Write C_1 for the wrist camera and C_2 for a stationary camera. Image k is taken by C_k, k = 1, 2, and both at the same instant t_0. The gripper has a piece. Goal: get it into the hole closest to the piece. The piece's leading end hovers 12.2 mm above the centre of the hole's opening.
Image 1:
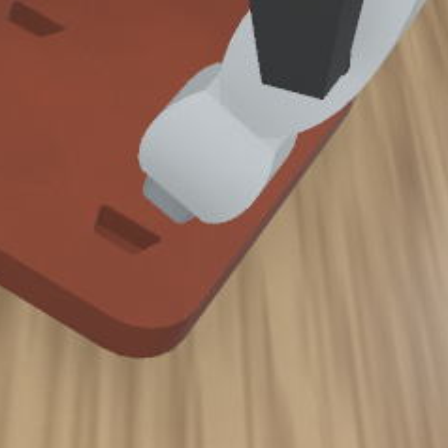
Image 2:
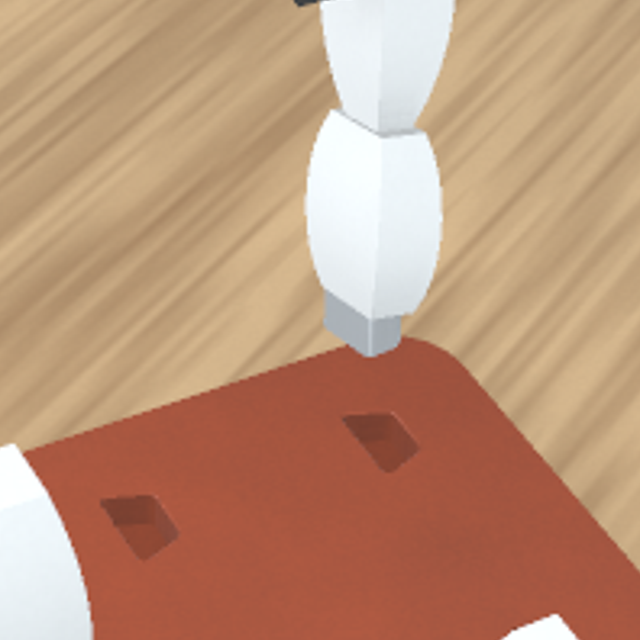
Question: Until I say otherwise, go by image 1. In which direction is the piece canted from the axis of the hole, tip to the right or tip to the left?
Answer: left
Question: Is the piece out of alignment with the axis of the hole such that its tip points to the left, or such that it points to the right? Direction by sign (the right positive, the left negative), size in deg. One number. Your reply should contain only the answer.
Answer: -12
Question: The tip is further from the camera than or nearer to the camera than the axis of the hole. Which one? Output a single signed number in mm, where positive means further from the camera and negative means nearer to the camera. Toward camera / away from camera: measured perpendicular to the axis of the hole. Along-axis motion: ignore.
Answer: -1.4
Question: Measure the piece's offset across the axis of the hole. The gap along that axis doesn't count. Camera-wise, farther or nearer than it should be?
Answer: Nearer
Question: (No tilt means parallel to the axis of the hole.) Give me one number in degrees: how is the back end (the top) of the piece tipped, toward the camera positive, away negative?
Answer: +14°
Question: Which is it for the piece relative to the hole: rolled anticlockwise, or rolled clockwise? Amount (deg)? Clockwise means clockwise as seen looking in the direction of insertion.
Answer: 0°
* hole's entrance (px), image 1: [123, 230]
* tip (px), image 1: [170, 196]
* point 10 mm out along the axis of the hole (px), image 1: [134, 189]
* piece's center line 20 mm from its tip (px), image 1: [224, 137]
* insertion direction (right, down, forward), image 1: [-0.26, 0.59, 0.76]
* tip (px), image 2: [365, 338]
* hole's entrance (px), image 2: [384, 436]
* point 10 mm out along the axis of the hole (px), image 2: [389, 378]
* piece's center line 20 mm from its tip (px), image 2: [374, 188]
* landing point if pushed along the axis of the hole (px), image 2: [359, 409]
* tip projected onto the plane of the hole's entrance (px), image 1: [154, 247]
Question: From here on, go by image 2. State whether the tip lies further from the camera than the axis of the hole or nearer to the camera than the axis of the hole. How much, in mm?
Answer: 4.6 mm further
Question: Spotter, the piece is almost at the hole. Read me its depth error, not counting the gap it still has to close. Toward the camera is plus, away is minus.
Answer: -4.6 mm
